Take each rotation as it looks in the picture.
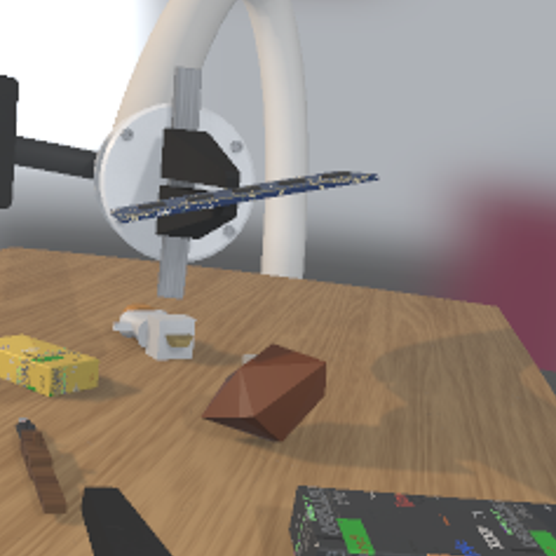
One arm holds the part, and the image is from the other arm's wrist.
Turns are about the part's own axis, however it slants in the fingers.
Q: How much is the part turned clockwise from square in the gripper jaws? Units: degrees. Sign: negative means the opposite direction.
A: -15.3
